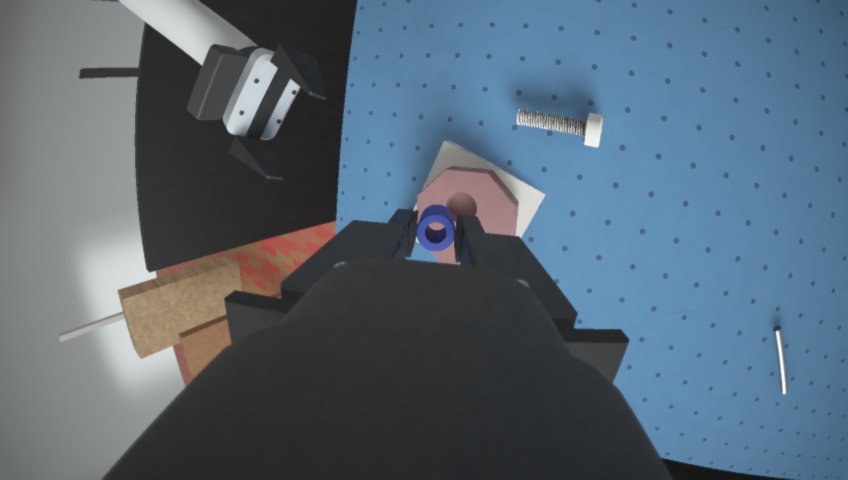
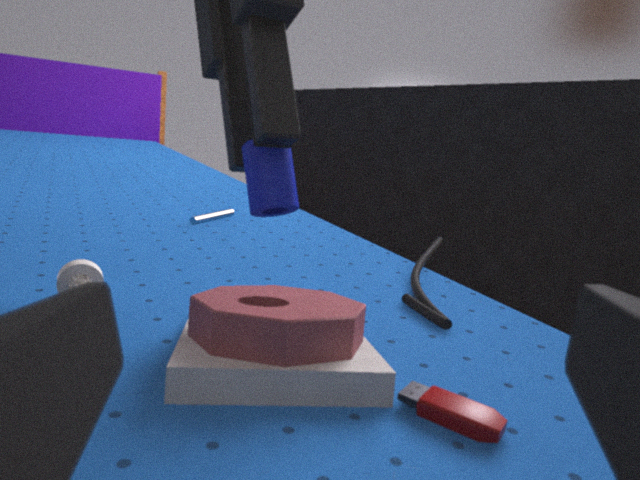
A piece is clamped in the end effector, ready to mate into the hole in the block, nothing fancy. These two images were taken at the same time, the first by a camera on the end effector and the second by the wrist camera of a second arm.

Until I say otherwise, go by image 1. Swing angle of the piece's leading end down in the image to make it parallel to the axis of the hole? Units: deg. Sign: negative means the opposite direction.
-3
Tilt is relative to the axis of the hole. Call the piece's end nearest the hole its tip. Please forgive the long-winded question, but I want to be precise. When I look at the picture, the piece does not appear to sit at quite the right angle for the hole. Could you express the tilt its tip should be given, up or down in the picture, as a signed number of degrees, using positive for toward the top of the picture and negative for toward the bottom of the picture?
+3°
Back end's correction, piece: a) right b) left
b
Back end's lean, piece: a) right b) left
a
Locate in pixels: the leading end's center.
(436, 221)
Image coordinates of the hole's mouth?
(461, 208)
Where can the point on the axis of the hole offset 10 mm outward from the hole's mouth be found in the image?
(457, 211)
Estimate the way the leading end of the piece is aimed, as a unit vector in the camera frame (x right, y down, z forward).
[0.06, -0.25, 0.97]
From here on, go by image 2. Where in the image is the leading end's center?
(274, 211)
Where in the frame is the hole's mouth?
(263, 301)
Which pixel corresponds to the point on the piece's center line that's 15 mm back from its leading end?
(270, 178)
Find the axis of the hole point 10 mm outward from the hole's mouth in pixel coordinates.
(265, 279)
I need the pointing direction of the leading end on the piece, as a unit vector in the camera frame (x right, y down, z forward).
[0.14, 0.98, -0.17]
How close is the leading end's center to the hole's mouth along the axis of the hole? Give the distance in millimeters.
41 mm
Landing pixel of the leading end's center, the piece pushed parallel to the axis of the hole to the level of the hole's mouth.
(267, 303)
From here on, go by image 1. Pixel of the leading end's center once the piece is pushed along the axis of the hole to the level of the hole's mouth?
(455, 207)
